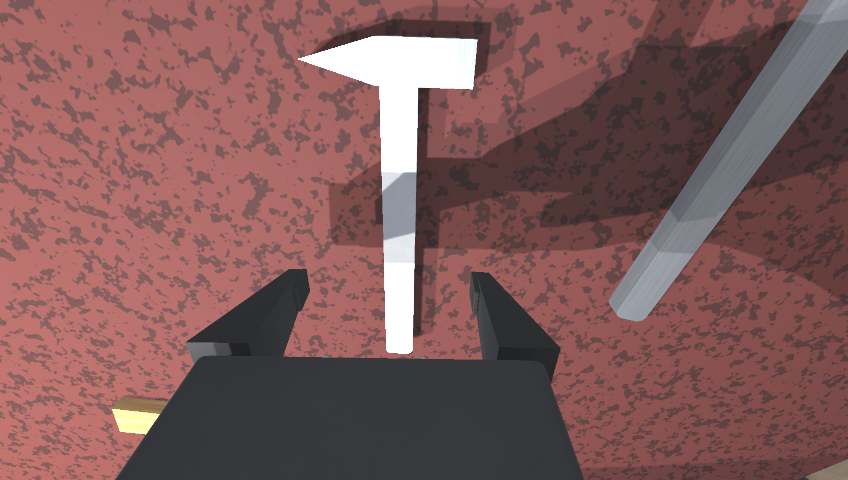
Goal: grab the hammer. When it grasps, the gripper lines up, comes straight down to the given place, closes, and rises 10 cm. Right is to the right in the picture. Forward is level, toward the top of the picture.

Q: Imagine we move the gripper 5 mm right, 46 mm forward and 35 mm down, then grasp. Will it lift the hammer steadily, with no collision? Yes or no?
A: Yes

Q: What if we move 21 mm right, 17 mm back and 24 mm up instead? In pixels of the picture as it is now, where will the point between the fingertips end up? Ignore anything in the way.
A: [428, 336]

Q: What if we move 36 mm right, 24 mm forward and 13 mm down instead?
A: [456, 229]

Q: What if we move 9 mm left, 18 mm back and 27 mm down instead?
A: [380, 279]
